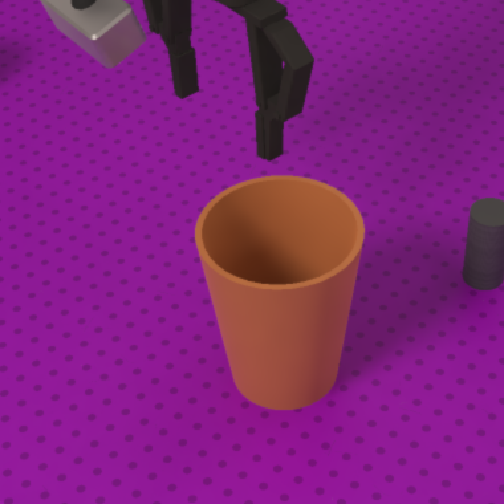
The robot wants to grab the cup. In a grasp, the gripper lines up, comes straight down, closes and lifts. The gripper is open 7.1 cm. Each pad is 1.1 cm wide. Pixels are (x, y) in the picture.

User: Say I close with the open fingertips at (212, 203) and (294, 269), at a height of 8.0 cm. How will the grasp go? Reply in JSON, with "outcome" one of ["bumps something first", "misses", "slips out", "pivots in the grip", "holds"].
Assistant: {"outcome": "holds"}
